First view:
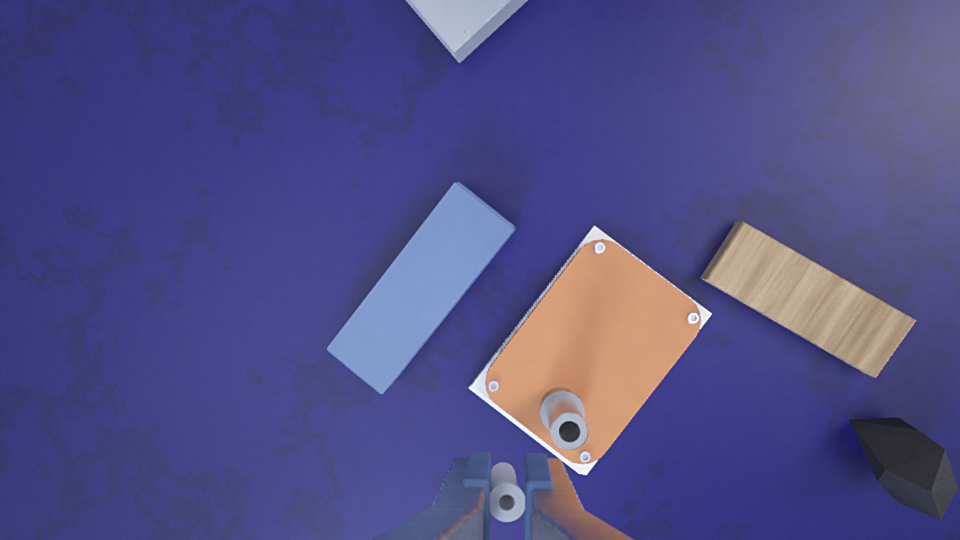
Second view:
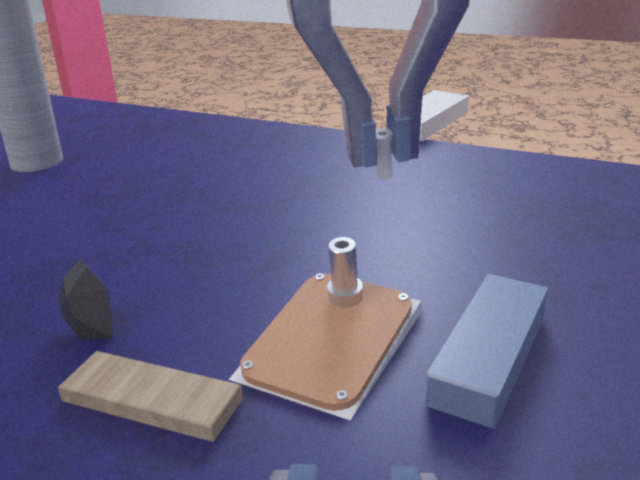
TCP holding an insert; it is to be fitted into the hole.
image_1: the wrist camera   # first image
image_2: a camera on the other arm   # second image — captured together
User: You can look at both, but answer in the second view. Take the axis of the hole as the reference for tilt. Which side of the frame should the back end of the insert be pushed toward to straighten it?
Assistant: Right
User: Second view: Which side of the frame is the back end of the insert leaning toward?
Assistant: Left
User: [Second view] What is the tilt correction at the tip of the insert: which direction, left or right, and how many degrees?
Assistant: Left, 2°
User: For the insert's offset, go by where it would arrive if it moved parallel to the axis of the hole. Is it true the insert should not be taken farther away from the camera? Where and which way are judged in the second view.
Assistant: Yes
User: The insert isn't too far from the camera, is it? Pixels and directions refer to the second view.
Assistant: Yes, it is.
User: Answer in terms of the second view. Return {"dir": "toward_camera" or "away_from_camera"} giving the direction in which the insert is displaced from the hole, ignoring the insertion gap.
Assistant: {"dir": "away_from_camera"}
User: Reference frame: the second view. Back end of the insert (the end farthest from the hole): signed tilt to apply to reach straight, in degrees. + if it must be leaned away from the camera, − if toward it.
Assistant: 3°
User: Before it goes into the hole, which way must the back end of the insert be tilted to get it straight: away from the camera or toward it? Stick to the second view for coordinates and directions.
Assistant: The back end must be tilted 3° away from the camera.
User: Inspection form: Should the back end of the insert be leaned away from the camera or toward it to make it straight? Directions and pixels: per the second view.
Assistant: The back end should be leaned 3° away from the camera.
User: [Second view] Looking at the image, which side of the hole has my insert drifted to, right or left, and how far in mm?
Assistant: Right, 20.9 mm
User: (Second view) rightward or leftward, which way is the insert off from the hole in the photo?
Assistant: rightward
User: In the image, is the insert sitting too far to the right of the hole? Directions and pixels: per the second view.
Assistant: Yes
